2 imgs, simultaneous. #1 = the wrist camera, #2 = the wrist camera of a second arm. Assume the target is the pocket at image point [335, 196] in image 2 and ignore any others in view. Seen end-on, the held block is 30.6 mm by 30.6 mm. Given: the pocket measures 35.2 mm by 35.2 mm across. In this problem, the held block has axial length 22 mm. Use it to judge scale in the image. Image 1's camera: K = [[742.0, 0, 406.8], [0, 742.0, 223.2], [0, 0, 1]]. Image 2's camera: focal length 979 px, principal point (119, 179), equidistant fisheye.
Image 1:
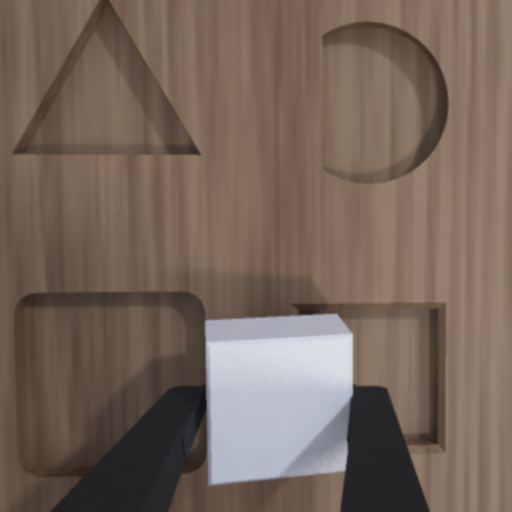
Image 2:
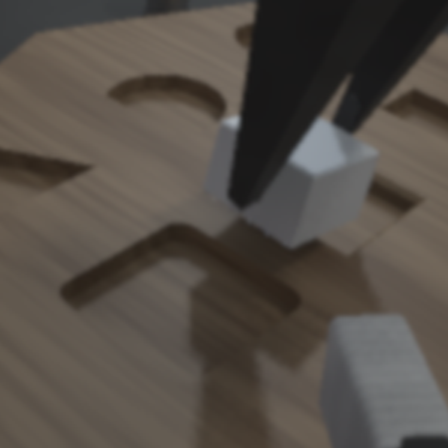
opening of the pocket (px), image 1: (369, 379)
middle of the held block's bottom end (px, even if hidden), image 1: (272, 379)
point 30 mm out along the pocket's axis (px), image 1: (372, 416)
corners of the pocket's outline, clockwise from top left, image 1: (297, 310), (439, 309), (438, 447), (298, 450)
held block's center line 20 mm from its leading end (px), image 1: (281, 407)
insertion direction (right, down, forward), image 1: [-0.07, -0.05, 1.00]
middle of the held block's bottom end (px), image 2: (280, 206)
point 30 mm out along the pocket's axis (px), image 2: (350, 104)
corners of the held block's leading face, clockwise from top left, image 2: (205, 192), (272, 169), (352, 219), (289, 248)
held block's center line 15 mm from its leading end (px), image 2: (296, 157)
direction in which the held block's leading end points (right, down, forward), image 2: [-0.19, 0.86, 0.48]
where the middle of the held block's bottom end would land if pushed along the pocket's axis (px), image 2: (278, 225)
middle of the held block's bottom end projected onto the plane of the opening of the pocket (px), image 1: (275, 372)

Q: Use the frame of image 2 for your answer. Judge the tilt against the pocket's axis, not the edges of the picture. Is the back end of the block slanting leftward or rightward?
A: It slants rightward.

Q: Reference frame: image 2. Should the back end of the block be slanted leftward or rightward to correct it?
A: It should be slanted leftward.

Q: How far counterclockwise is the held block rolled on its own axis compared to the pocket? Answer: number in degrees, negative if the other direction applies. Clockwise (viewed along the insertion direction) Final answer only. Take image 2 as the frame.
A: 0.0

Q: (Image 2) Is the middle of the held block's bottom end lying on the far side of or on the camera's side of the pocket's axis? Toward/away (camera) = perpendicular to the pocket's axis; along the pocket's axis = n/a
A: camera's side

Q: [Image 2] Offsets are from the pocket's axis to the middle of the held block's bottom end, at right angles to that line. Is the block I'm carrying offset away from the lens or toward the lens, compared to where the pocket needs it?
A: It's offset toward the lens.

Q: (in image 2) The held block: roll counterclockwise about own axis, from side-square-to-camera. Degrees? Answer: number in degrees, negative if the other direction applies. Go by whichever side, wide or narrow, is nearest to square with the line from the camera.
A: -30.0

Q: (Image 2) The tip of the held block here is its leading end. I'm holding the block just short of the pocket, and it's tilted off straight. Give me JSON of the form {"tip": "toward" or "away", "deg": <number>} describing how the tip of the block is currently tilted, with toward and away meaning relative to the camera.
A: {"tip": "toward", "deg": 7.8}

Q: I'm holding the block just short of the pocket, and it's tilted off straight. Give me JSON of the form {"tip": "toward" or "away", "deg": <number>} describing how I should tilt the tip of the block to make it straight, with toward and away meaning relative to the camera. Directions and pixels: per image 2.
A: {"tip": "away", "deg": 7.8}

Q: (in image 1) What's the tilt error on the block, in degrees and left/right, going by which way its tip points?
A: 11.2° left

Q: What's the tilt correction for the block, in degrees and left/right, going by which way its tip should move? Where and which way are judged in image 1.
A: 11.2° right
